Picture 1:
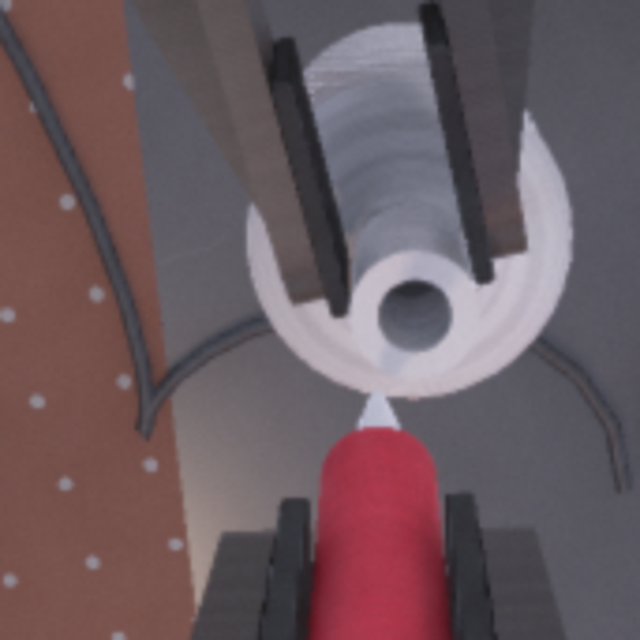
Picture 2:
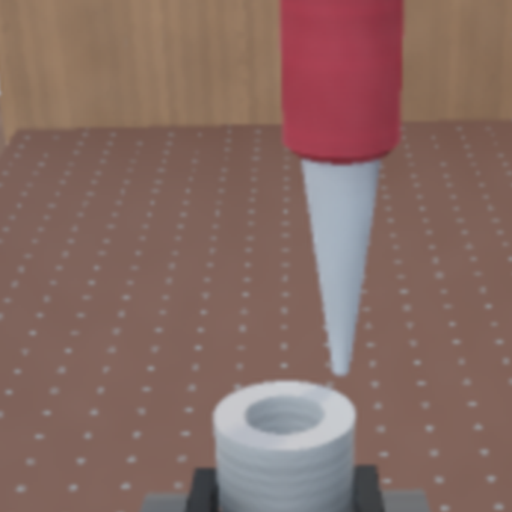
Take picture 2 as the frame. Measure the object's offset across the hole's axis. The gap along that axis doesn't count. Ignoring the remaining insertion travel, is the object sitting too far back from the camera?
Yes.
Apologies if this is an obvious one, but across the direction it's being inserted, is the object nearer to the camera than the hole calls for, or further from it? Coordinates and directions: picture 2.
further
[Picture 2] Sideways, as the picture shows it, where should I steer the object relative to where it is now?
Further left
